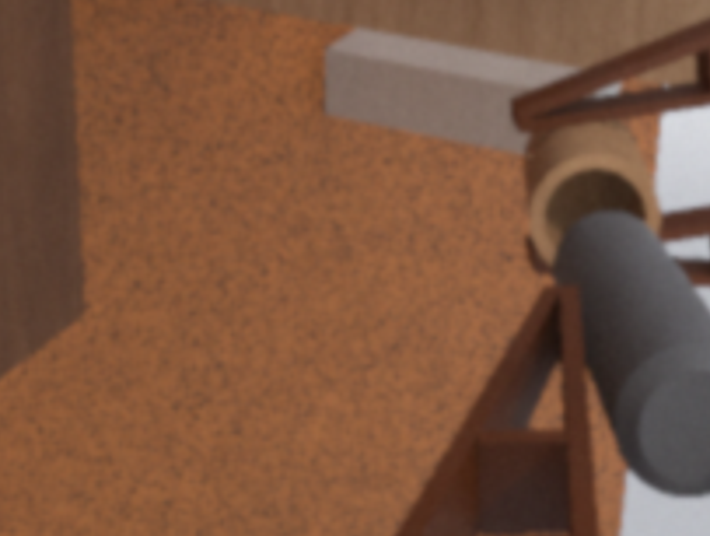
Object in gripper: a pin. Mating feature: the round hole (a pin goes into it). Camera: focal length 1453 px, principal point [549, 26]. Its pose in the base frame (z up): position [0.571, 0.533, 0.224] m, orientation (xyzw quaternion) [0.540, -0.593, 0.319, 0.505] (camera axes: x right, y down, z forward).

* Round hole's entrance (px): [595, 217]
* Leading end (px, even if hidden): [606, 263]
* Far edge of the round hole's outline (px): [607, 265]
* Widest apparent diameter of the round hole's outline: 102 px
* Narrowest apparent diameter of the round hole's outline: 97 px
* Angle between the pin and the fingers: 10.2°
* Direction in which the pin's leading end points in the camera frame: [-0.10, -0.09, 0.99]
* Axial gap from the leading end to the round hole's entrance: 2.07 cm
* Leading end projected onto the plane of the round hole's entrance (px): [591, 200]
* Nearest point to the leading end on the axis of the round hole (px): [611, 282]
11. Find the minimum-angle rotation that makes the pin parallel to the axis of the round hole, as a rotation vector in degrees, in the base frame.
[-2, -2, 5]
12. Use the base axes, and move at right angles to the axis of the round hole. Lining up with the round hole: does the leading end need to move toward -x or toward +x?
-x
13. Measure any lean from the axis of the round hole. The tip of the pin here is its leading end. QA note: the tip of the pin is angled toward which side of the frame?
Left
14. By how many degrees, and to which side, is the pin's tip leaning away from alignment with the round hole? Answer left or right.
4.1 degrees, left
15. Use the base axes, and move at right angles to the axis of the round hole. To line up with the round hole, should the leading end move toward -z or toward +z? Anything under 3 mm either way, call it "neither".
neither
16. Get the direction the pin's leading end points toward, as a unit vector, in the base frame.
[-0.17, -0.90, -0.39]
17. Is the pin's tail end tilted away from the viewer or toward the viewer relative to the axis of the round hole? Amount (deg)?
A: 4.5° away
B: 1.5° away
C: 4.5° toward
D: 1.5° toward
C
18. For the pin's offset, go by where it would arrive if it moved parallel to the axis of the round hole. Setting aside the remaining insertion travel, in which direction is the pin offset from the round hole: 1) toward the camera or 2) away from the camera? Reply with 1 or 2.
1
